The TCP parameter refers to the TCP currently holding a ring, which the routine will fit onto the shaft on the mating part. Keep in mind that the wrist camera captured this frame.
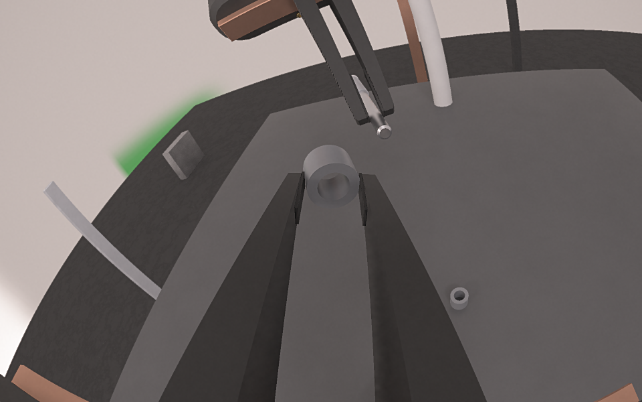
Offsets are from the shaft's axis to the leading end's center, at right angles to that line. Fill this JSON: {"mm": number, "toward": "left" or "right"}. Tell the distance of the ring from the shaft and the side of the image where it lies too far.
{"mm": 28.2, "toward": "left"}
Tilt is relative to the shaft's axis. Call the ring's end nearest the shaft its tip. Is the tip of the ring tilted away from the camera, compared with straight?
No
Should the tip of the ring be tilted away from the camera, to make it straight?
Yes
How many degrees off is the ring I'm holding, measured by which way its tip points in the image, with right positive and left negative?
-6°
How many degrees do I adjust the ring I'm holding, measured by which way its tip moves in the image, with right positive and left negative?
6°
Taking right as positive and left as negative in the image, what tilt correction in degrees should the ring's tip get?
6°
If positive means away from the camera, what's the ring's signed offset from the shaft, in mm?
+6.8 mm
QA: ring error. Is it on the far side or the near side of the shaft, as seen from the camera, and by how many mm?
Far side, 6.8 mm
